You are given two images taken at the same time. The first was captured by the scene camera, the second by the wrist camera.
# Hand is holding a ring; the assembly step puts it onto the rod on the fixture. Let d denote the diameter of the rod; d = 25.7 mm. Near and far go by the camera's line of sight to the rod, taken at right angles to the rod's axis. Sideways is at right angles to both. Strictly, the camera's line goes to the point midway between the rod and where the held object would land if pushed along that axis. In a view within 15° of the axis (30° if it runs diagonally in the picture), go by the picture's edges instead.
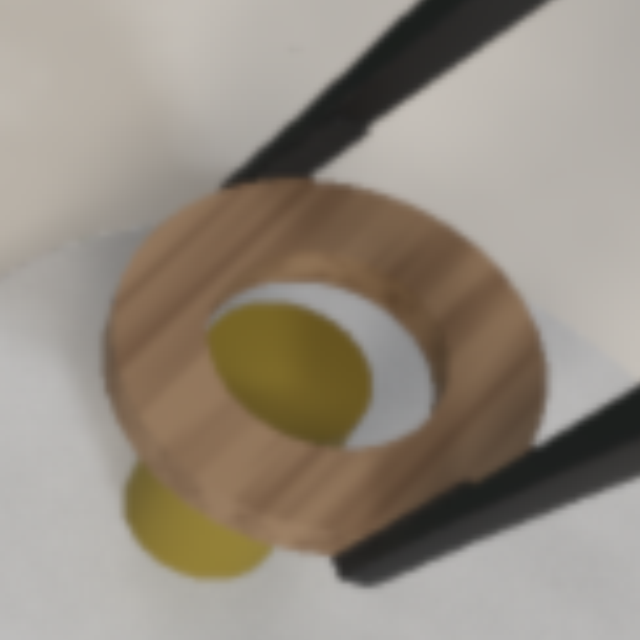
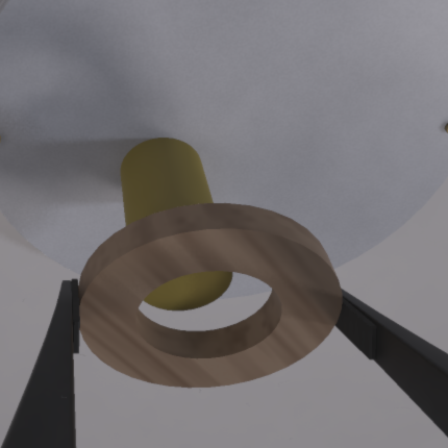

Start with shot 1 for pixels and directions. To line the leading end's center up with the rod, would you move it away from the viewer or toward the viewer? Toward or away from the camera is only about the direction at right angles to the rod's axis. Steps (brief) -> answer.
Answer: Shot 1: leading end at [312, 376], rod at [286, 370]
Shot 2: leading end at [202, 290], rod at [181, 277]
Let g be the gap along the axis, d the offset away from shot 1's camera, and s the offset to the right in shot 1
s ≈ 3.6 mm
In shot 1 it looks 1.0 mm out along the axis: 0.64 g + 0.77 d - 0.01 s = 1.0
In shot 2 it looks 3.5 mm out along the axis: 0.78 g - 0.51 d - 0.37 s = 3.5
Solving: g = 4.6 mm, d = -2.5 mm
=> Away
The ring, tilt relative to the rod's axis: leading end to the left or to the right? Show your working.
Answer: Leading end at [312, 376]
10 mm back along its center line: [333, 337]
If it were straight, that would be at [337, 337]
The difference has a component of 3.2 px to the left
At about 7.27 px/mm, that's 3.2 / 7.27 = 0.4 mm
Its rear end leans asin(0.4 / 10) = 2° that way, so its leading end points to the right
=> Right
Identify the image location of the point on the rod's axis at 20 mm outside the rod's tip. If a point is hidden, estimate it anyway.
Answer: [335, 291]
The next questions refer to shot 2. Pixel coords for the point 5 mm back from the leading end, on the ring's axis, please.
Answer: [206, 308]
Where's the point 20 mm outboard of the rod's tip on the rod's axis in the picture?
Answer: [196, 351]
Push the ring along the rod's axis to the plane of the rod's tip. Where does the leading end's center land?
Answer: [199, 274]
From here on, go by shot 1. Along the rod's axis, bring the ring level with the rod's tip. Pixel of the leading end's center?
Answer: [301, 393]
